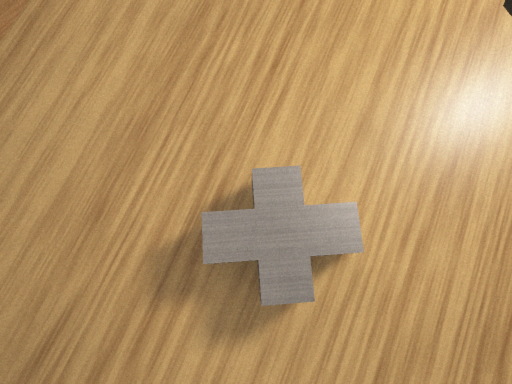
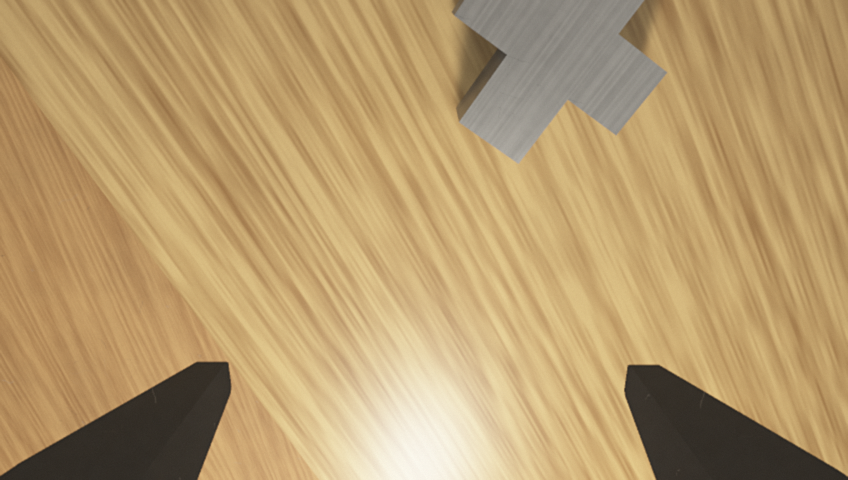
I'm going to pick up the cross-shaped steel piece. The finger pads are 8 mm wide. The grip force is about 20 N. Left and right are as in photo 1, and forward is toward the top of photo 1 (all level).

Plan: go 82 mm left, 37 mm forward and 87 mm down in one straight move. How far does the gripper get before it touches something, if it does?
All the way
